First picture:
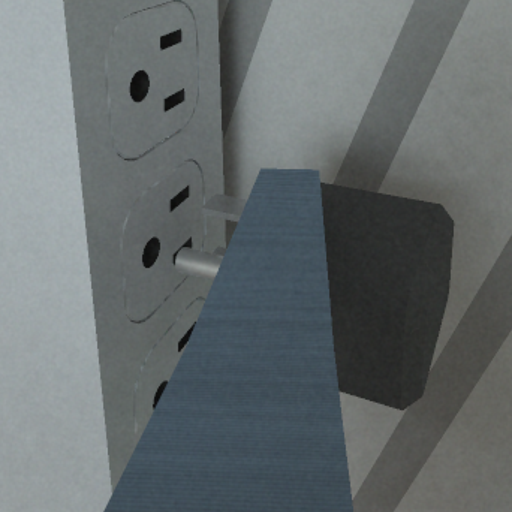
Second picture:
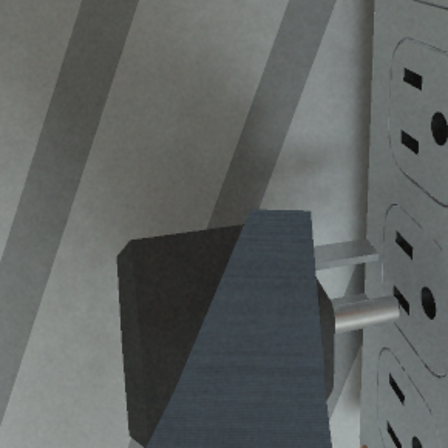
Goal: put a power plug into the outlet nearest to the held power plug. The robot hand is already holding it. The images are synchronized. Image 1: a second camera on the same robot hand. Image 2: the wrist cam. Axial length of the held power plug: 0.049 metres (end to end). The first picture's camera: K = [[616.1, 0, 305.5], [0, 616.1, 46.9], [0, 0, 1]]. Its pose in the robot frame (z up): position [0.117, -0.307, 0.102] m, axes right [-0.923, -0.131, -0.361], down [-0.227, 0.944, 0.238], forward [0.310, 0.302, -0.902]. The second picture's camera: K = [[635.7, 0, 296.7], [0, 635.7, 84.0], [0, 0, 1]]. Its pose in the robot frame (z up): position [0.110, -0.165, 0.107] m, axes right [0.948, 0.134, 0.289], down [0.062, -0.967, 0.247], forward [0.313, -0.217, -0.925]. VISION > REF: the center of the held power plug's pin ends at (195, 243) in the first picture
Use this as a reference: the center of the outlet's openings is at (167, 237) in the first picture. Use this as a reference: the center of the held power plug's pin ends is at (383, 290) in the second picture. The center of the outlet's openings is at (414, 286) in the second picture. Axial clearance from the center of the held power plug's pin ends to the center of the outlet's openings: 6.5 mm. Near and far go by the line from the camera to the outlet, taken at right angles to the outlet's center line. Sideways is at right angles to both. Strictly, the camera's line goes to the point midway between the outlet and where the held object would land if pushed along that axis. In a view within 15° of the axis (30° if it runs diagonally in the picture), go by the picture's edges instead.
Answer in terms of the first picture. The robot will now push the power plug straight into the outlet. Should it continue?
Yes. It's lined up and straight, so push it straight in.
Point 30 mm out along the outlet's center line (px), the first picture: (302, 269)
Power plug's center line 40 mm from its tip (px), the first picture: (387, 288)
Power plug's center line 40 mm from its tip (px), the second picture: (176, 327)
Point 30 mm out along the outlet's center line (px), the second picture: (267, 311)
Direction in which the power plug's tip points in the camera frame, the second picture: [0.96, -0.07, 0.28]
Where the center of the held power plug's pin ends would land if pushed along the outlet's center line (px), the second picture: (413, 285)
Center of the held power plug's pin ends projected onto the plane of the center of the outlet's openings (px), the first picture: (168, 236)
